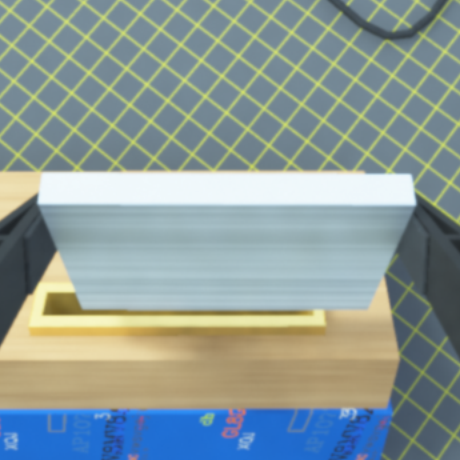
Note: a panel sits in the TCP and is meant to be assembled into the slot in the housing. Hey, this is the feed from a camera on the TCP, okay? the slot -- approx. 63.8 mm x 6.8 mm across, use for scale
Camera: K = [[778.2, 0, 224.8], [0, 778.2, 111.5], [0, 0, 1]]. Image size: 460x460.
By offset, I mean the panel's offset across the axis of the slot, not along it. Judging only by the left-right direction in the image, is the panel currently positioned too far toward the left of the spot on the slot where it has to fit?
No
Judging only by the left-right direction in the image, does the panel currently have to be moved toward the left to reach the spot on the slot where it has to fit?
Yes
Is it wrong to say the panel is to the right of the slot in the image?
No
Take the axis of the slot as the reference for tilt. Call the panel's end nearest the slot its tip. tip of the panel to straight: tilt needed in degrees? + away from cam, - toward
-15.2°
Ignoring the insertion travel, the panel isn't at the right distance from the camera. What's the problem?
It's too close to the camera.
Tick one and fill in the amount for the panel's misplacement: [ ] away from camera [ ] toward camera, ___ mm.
Toward camera, 7 mm
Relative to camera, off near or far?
Near
